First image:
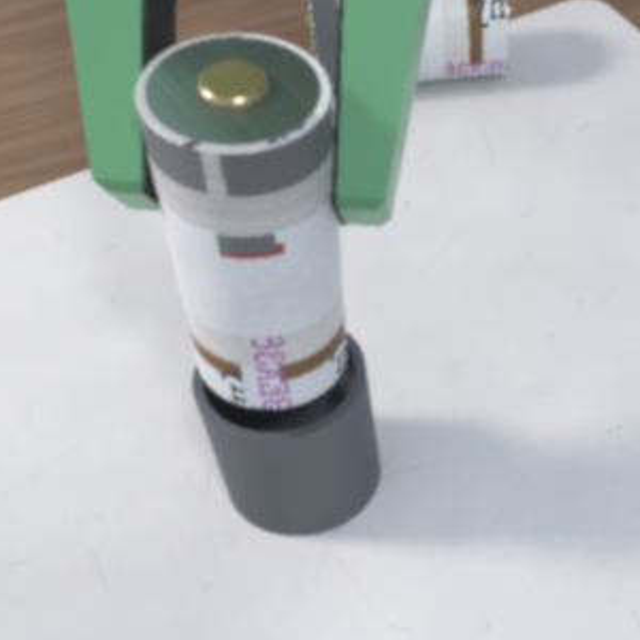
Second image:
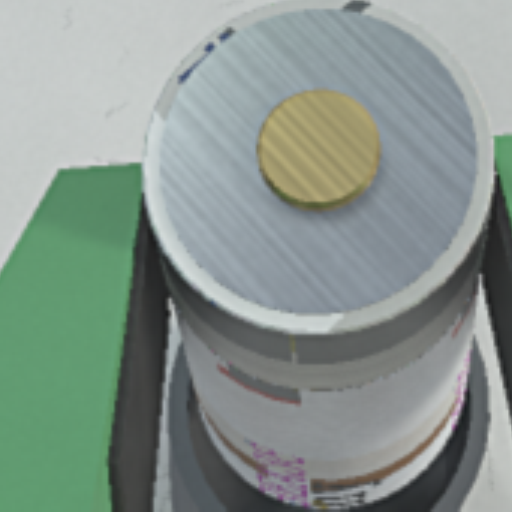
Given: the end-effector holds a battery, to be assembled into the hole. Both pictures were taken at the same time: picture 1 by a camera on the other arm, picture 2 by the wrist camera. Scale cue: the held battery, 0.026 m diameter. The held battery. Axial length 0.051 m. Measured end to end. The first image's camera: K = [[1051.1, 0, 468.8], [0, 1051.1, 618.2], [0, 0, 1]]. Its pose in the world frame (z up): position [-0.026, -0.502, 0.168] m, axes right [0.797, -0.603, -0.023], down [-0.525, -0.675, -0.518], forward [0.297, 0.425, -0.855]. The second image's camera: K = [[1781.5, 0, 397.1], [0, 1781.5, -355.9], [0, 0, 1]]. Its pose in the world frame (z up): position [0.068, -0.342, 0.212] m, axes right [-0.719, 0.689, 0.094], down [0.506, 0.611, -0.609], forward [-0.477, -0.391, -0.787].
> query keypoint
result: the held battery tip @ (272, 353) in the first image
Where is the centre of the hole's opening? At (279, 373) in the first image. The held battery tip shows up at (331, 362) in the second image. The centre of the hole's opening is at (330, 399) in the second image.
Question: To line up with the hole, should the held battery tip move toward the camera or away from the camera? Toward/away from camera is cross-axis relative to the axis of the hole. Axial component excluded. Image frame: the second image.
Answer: toward

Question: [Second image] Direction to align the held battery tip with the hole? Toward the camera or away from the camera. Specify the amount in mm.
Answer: toward, 2 mm

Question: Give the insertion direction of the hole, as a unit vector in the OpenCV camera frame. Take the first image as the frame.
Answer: [0.02, 0.52, 0.86]

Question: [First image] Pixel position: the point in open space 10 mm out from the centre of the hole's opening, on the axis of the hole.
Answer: (268, 332)

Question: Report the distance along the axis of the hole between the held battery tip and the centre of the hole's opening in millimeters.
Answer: 7 mm

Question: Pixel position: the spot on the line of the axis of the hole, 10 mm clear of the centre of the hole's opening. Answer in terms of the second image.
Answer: (337, 370)

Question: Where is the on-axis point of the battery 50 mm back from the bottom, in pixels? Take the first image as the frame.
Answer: (233, 88)

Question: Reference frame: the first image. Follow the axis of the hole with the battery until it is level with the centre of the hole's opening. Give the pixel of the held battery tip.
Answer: (279, 380)

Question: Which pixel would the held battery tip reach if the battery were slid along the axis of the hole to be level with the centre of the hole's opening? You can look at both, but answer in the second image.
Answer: (326, 382)

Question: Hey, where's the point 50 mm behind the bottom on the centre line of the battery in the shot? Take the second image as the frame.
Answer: (318, 152)

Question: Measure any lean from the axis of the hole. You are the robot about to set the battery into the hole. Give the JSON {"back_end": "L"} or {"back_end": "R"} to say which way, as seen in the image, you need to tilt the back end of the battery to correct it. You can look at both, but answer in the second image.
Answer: {"back_end": "R"}

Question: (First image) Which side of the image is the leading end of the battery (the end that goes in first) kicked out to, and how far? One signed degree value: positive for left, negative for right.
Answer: 4°

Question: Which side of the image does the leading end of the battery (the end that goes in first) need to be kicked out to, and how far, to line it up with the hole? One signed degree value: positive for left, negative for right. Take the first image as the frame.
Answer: -4°
